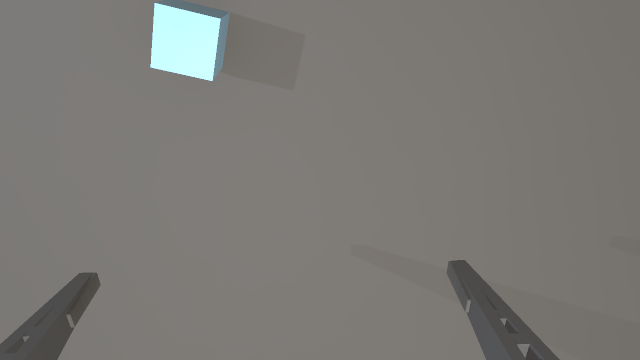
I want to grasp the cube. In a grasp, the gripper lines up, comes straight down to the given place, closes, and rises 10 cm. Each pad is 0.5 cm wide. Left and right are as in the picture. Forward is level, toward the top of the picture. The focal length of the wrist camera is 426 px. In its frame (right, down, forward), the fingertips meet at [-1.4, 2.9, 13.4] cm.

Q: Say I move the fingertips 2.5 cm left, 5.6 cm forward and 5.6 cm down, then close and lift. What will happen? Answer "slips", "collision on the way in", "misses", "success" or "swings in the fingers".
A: success

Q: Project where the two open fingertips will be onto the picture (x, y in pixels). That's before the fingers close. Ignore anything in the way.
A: [57, 59] and [355, 54]

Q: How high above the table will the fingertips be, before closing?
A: 1.1 cm

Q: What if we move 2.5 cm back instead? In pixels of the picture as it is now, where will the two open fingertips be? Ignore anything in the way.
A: [116, 337] and [437, 325]

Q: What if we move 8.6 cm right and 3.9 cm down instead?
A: [360, 208] and [626, 200]

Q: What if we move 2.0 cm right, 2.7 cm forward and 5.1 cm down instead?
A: [190, 135] and [467, 129]

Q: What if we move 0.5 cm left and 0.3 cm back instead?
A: [85, 286] and [430, 275]

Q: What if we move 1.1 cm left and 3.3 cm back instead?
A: [89, 354] and [404, 342]
